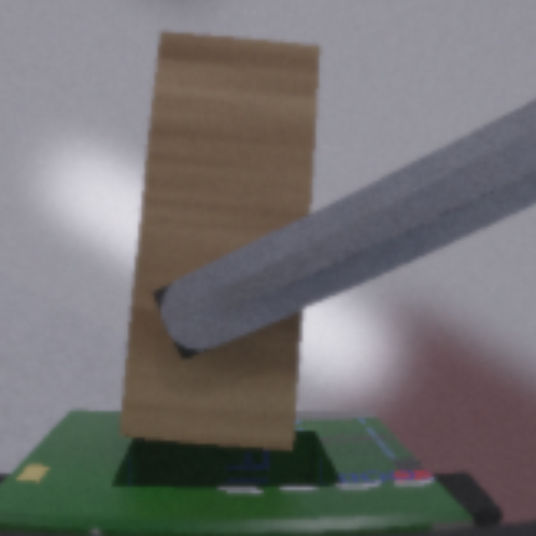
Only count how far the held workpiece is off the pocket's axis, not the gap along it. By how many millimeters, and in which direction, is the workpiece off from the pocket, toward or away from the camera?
4.2 mm away from the camera

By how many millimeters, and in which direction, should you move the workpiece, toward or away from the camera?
4.2 mm toward the camera

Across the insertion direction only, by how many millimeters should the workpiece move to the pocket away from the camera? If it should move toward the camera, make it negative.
-4.2 mm

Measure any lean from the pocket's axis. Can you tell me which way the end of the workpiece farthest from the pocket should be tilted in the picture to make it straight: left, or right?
Left

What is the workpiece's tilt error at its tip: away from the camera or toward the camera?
The tip is off by 6.7° toward the camera.

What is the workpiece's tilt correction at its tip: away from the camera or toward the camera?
The tip needs 6.7° away from the camera.

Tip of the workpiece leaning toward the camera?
Yes

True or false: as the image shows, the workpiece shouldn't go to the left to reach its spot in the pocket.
True

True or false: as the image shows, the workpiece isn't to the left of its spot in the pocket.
False
